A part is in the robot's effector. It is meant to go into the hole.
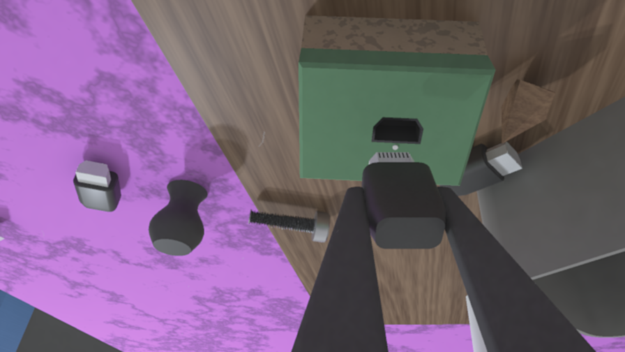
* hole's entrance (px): (397, 130)
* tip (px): (391, 162)
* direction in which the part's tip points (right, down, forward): [0.00, -0.58, 0.82]
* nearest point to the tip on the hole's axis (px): (400, 149)
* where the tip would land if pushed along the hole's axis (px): (388, 142)
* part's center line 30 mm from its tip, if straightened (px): (398, 224)

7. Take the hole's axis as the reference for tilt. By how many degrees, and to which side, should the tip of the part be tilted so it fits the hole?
4° to the right

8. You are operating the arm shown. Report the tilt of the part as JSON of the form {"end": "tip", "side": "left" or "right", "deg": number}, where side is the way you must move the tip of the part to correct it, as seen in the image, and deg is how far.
{"end": "tip", "side": "right", "deg": 4}

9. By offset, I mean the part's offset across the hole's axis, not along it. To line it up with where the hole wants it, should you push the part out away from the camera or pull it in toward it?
Pull in

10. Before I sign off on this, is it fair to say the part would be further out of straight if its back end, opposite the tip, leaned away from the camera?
No

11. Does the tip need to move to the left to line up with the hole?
no

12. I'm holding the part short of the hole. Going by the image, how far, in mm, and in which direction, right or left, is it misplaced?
3.8 mm, left

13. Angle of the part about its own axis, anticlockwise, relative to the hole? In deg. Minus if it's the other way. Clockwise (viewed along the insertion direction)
+1
